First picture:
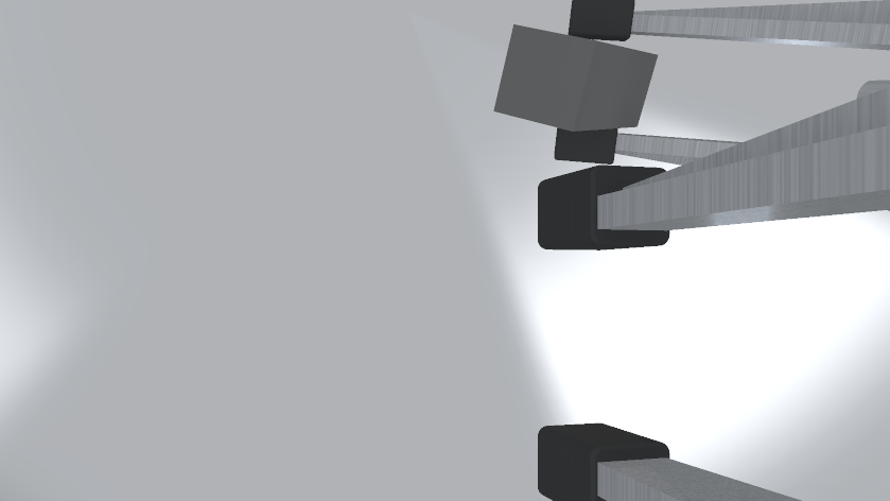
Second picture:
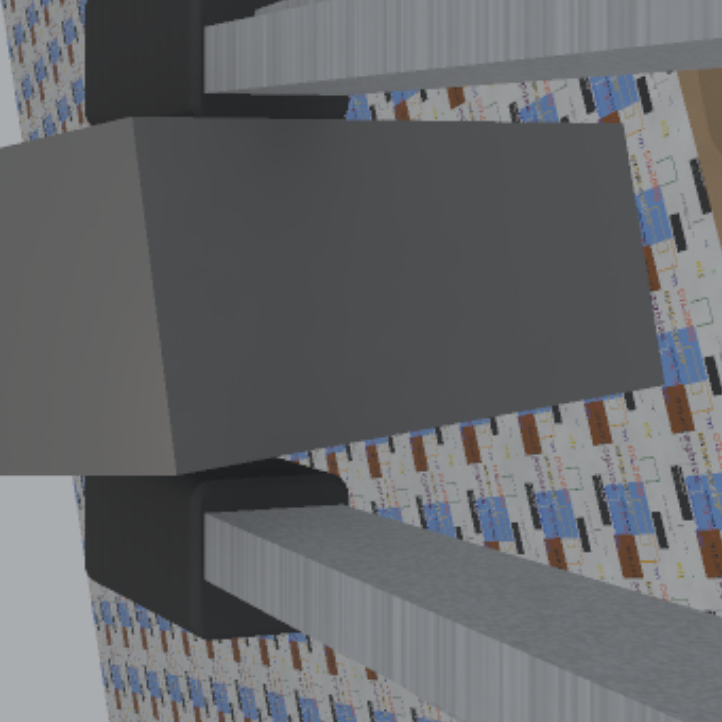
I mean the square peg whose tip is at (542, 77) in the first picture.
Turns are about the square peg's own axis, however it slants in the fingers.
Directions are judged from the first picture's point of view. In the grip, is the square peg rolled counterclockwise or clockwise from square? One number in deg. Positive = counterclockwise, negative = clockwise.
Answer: -9
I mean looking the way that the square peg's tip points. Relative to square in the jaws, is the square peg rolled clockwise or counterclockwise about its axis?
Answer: counterclockwise
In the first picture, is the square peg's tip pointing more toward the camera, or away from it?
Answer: toward
